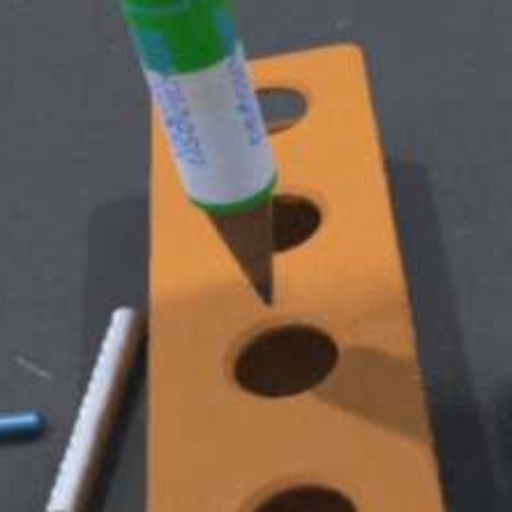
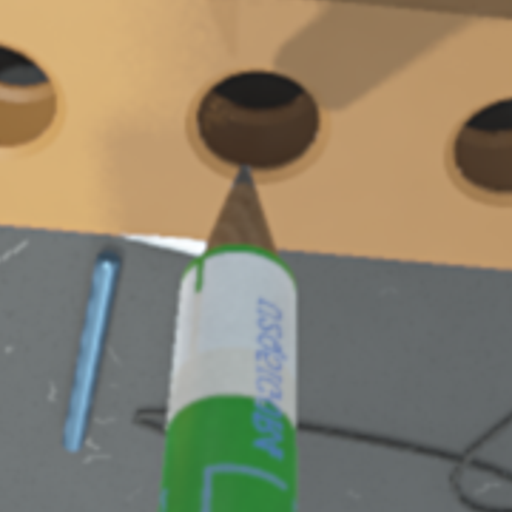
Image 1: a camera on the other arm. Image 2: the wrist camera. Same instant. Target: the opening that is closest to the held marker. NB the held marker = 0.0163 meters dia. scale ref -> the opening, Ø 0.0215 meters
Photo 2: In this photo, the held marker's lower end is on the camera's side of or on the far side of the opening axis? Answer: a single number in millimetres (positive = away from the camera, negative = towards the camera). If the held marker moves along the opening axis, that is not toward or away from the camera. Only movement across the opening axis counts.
-0.1

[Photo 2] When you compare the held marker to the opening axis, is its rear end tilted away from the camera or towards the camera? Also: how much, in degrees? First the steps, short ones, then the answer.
Leading end at (244, 168)
50 mm back along its center line: (233, 403)
If it were straight, that would be at (233, 403)
The difference has a component of 0.3 px away from the camera
At about 5.14 px/mm, that's 0.3 / 5.14 = 0.1 mm
Its rear end leans asin(0.1 / 50) = 0° that way
Answer: 0°

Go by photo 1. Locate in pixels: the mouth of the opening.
(284, 355)

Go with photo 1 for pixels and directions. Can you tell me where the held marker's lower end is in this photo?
(269, 303)

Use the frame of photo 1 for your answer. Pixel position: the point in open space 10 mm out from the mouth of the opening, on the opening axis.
(272, 317)

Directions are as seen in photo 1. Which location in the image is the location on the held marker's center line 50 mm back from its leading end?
(198, 75)

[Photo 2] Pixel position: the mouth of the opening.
(258, 127)

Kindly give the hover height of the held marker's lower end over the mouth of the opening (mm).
11.8 mm

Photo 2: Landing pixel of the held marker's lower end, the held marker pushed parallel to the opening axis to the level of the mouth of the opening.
(246, 126)

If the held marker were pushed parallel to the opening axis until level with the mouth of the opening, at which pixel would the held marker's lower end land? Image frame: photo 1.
(283, 348)
